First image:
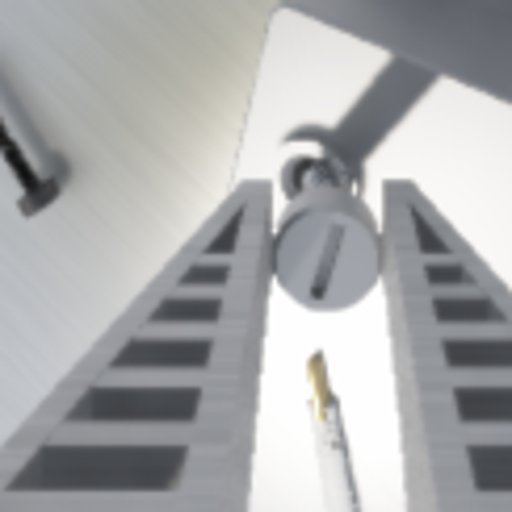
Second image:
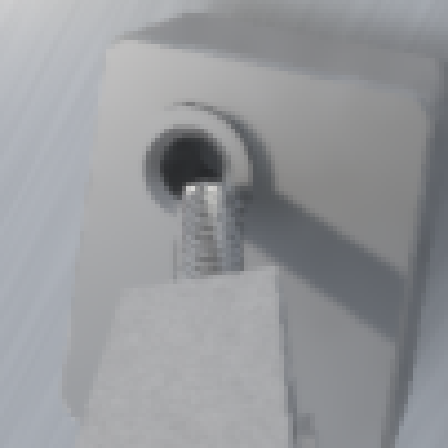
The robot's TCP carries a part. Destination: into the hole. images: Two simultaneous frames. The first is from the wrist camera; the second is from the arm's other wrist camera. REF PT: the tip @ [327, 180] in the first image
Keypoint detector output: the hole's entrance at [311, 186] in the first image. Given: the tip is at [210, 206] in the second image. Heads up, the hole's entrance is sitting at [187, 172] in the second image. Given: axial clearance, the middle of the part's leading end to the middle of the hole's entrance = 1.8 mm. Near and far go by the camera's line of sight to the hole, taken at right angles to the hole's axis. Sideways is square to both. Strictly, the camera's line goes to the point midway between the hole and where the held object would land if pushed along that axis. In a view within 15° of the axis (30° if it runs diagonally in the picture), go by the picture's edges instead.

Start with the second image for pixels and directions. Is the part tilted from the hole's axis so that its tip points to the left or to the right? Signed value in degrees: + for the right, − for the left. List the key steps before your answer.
Tip at [210, 206]
10 mm back along its center line: [208, 262]
If it were straight, that would be at [183, 230]
The difference has a component of 22.6 px to the right
At about 8.26 px/mm, that's 22.6 / 8.26 = 2.7 mm
Its back end leans asin(2.7 / 10) = 16° that way, so its tip points to the left
Answer: -16
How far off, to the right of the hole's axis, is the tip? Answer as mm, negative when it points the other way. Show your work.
Tip at [210, 206], hole at [187, 172]
Gap along the axis ≈ 1.8 mm
Pushed straight in, it lands at [214, 202]
Its miss has a component of 26.9 px to the right
Scale that way ≈ 7.55 px/mm
Offset = 26.9 / 7.55 = 3.6 mm
Answer: 3.6
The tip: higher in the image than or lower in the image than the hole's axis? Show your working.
Tip at [210, 206], hole at [187, 172]
Gap along the axis ≈ 1.8 mm
Pushed straight in, it lands at [214, 202]
Its miss has a component of 26.9 px toward the bottom of the picture
Scale that way ≈ 7.93 px/mm
Offset = 26.9 / 7.93 = 3.4 mm
Answer: lower
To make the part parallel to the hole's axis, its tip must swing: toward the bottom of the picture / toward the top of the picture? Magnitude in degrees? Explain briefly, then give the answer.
Tip at [210, 206]
10 mm back along its center line: [208, 262]
If it were straight, that would be at [183, 230]
The difference has a component of 31.9 px toward the bottom of the picture
At about 8.68 px/mm, that's 31.9 / 8.68 = 3.7 mm
Its back end leans asin(3.7 / 10) = 22° that way, so its tip points toward the top of the picture
Answer: down, 22 degrees
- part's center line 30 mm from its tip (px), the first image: [327, 260]
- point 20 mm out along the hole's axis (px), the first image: [255, 258]
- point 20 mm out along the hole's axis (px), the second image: [127, 219]
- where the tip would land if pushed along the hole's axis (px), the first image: [331, 174]
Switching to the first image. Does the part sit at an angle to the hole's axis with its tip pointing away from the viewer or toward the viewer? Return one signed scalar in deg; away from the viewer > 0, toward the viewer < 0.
25
